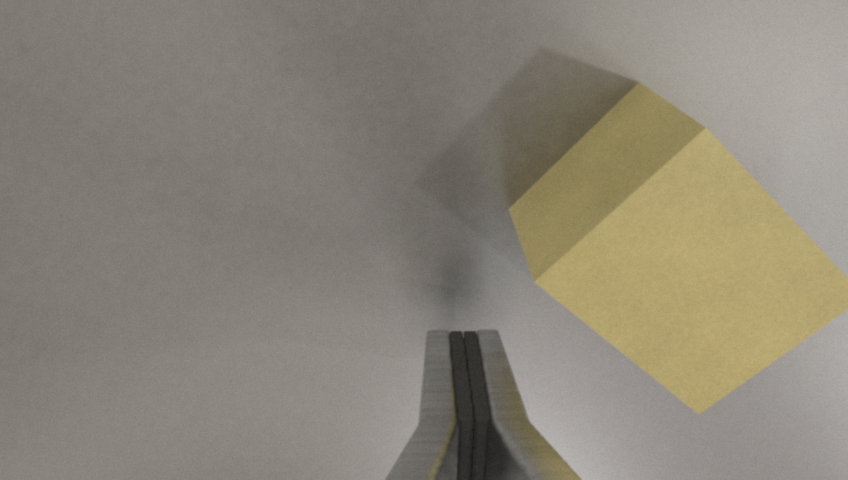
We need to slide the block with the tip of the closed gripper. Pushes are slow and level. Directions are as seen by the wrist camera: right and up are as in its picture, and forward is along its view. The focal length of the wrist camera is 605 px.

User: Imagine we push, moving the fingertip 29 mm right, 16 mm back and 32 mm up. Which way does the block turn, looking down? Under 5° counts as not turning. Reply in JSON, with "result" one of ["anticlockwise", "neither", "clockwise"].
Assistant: {"result": "clockwise"}
